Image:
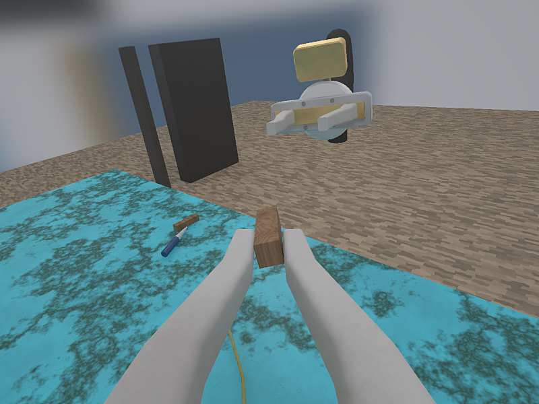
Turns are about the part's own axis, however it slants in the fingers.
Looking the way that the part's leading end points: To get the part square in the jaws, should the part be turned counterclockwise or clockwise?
clockwise
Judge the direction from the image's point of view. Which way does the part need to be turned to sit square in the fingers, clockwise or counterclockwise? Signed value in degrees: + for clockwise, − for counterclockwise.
13
